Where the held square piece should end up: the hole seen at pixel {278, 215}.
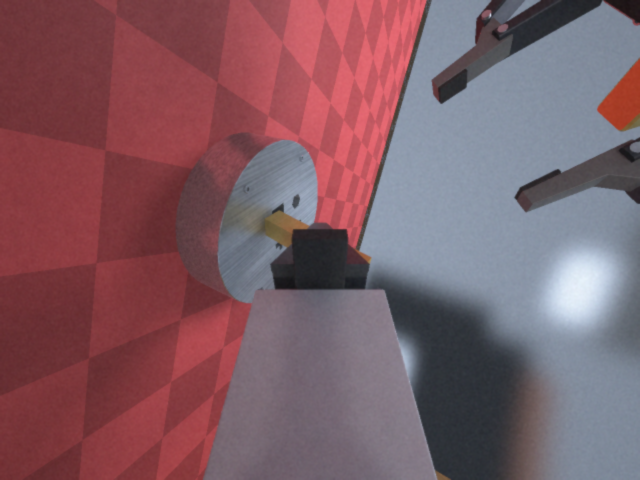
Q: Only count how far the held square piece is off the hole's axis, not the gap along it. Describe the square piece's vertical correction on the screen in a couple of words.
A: Move it up

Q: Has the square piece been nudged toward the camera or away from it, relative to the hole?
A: Toward it

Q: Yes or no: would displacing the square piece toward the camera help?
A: No

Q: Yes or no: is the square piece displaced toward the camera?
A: Yes

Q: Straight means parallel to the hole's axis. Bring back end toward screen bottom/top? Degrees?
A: Toward screen top, 8°

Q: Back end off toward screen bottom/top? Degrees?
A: Toward screen bottom, 8°

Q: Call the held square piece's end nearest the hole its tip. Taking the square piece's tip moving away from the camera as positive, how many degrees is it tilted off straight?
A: 5°

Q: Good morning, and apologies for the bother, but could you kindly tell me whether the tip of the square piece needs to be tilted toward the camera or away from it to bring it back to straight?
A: Toward
